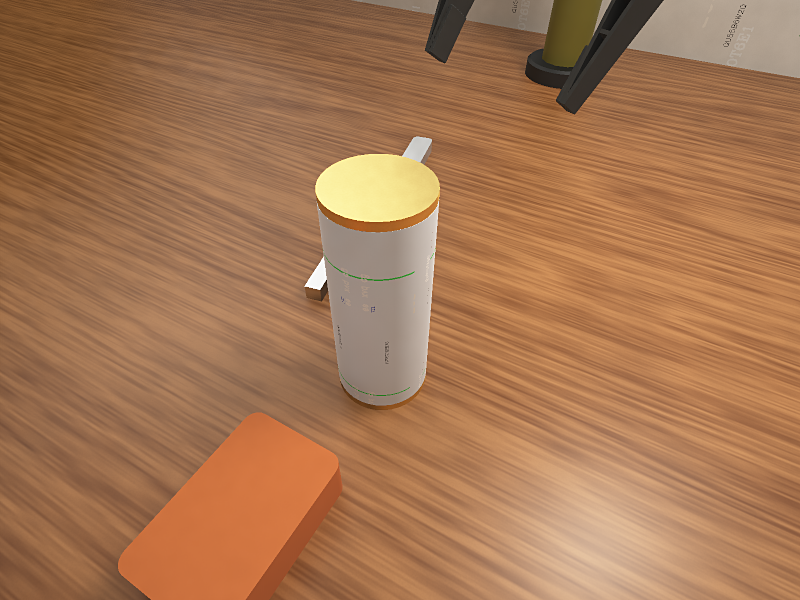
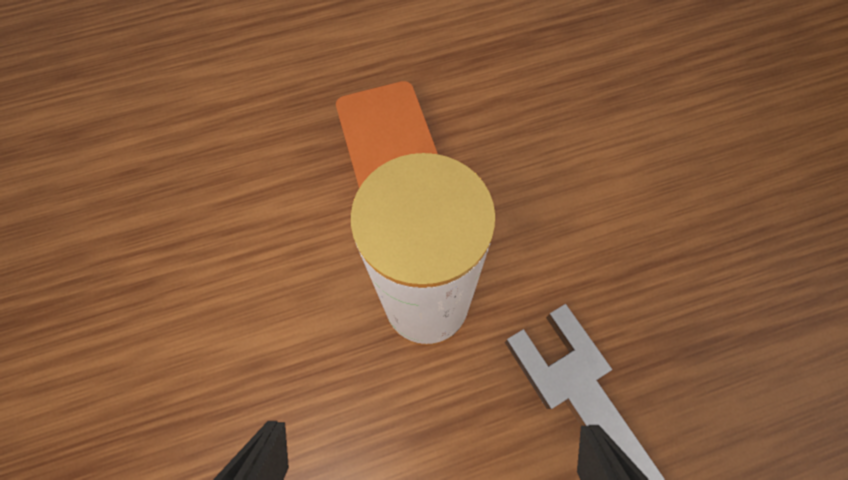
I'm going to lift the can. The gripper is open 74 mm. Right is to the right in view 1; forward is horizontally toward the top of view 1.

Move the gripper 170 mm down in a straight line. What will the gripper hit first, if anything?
The table
